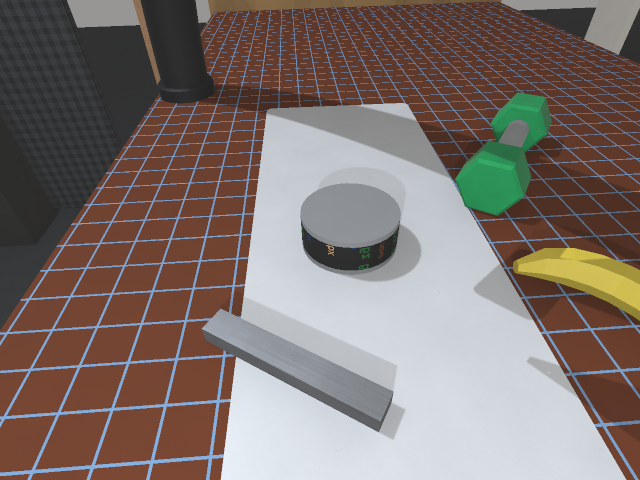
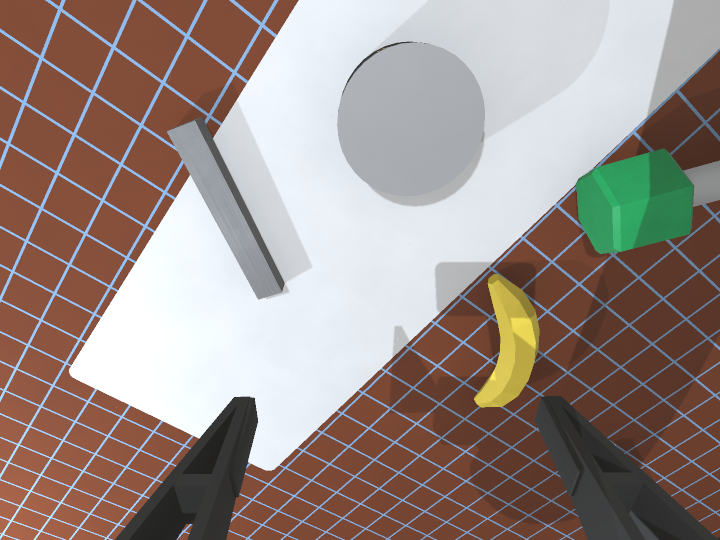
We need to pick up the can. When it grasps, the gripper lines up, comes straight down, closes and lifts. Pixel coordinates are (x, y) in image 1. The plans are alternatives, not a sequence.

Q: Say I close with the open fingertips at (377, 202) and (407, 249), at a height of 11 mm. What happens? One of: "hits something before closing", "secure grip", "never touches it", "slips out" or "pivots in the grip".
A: slips out

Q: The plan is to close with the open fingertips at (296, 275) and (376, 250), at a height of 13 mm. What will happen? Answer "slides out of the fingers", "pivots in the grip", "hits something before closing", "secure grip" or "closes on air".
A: hits something before closing
